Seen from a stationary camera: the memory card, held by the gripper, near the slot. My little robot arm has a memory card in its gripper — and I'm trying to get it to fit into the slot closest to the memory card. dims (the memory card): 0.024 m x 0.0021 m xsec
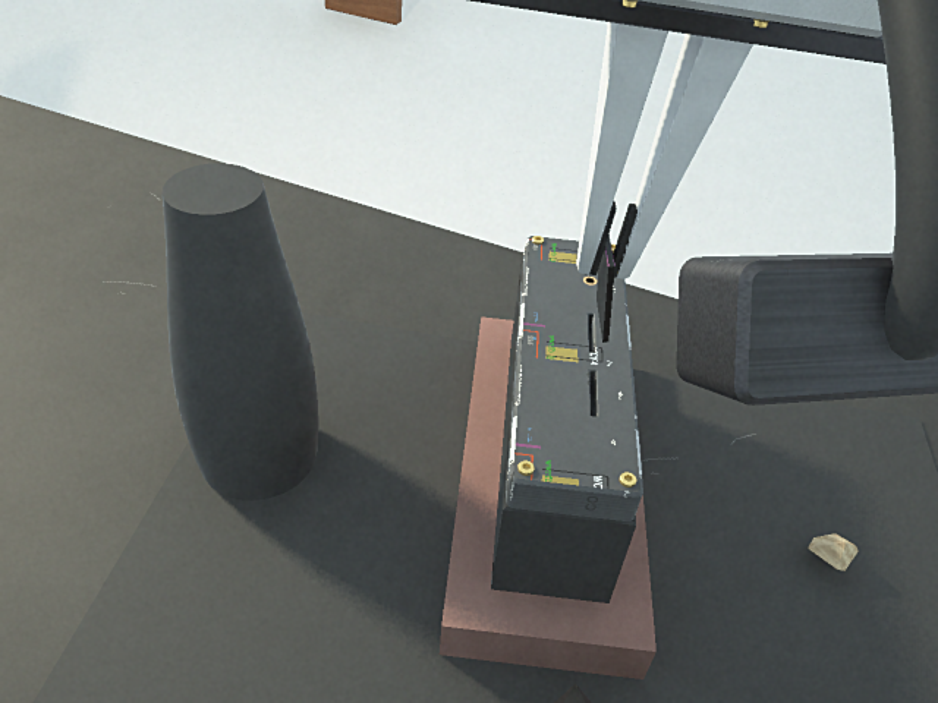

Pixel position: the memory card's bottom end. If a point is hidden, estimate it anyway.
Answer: (602, 320)
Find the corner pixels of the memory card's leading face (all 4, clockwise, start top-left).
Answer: (596, 299), (602, 299), (608, 342), (602, 342)
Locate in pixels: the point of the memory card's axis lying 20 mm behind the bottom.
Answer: (605, 274)
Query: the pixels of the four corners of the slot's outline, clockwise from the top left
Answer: (589, 370), (596, 370), (597, 416), (591, 415)
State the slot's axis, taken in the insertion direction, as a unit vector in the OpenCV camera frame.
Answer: [-0.07, 0.74, 0.67]
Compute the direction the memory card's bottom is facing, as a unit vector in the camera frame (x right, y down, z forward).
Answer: [0.05, 0.74, 0.67]
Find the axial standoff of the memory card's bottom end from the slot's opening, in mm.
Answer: 34
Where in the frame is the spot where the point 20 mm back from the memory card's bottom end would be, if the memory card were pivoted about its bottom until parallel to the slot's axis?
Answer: (612, 274)
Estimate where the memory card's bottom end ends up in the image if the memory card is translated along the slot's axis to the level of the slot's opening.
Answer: (586, 389)
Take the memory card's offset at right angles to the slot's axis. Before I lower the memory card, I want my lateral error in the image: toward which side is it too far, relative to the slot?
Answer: The left.
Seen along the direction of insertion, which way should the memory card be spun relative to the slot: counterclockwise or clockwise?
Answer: It should be spun clockwise.
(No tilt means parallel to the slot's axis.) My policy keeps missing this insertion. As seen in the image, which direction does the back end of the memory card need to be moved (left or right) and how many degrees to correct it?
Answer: Right, 7 degrees
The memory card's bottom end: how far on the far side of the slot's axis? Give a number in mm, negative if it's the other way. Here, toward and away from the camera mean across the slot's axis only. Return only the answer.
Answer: 1
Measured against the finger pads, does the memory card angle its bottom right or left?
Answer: Right
